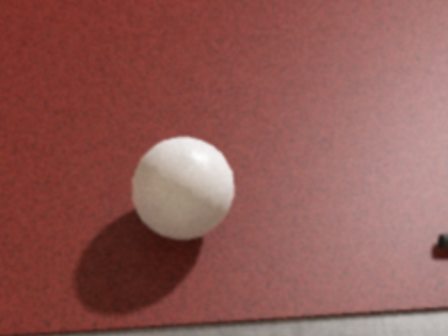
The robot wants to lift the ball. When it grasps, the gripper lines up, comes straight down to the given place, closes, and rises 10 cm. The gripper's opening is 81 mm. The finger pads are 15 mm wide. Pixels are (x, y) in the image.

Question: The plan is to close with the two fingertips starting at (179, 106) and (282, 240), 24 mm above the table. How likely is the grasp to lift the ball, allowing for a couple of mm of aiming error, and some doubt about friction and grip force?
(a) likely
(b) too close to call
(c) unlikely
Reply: c
